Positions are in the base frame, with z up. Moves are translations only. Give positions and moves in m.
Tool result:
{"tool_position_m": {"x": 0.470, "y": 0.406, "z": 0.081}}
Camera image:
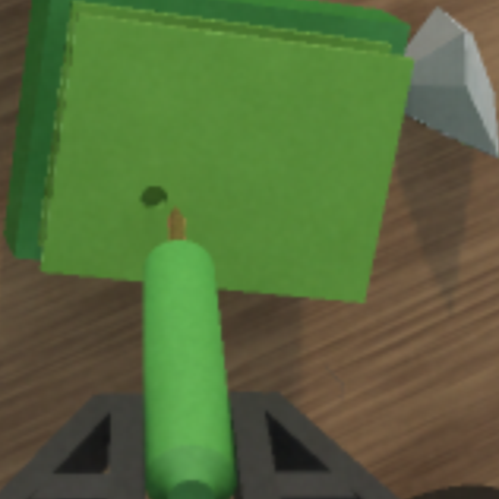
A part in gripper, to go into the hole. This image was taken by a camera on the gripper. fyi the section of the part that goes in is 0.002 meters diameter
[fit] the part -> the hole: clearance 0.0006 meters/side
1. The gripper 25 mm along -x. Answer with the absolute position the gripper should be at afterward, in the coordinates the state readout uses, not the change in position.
{"x": 0.445, "y": 0.406, "z": 0.081}
